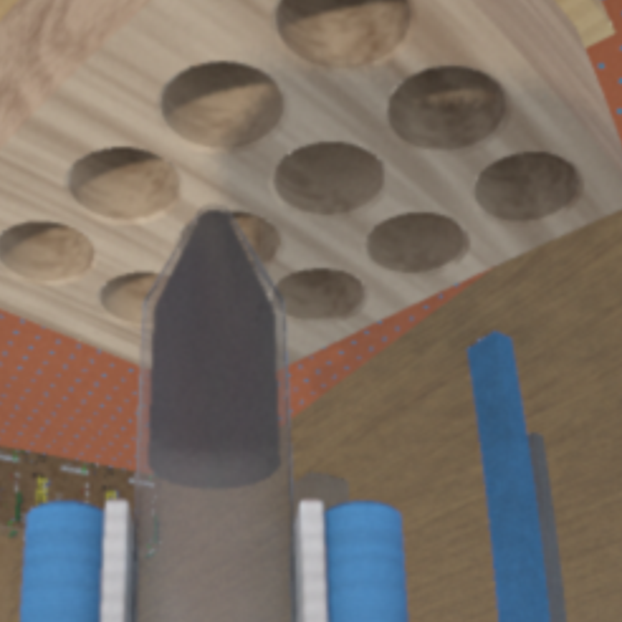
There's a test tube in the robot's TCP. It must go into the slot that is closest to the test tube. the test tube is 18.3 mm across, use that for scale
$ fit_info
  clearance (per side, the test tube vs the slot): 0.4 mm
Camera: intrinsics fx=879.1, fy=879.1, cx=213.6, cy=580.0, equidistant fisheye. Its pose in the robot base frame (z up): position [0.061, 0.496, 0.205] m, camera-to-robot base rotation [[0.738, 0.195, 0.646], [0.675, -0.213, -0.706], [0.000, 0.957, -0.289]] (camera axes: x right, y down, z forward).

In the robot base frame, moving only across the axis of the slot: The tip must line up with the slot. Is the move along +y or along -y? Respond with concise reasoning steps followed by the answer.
Move right ≈ 1.3 mm, along [0.73, 0.68, 0.00]
Move farther from the camera ≈ 2.2 mm, along [0.68, -0.73, 0.00]
y: 1.3 × 0.68 + 2.2 × -0.73 = -0.7 mm
Final answer: -y
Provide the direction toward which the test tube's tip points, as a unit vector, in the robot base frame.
[0.00, 0.00, -1.00]
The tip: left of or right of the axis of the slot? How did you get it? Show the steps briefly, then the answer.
Tip at (214, 214), slot at (222, 109)
Gap along the axis ≈ 24.2 mm
Pushed straight in, it lands at (214, 99)
Its miss has a component of 8.4 px left
Scale that way ≈ 6.51 px/mm
Offset = 8.4 / 6.51 = 1.3 mm
Final answer: left
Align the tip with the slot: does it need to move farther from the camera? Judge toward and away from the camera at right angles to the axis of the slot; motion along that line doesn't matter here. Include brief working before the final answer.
Tip at (214, 214), slot at (222, 109)
Gap along the axis ≈ 24.2 mm
Pushed straight in, it lands at (214, 99)
Its miss has a component of 10.0 px closer to the camera
Scale that way ≈ 4.59 px/mm
Offset = 10.0 / 4.59 = 2.2 mm
Final answer: yes
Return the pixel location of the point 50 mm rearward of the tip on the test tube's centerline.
(214, 559)
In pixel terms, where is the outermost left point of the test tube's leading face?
(197, 214)
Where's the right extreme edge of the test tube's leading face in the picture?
(230, 214)
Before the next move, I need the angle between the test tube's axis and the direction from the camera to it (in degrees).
49°
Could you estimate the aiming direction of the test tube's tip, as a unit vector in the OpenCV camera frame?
[0.00, -0.96, 0.29]
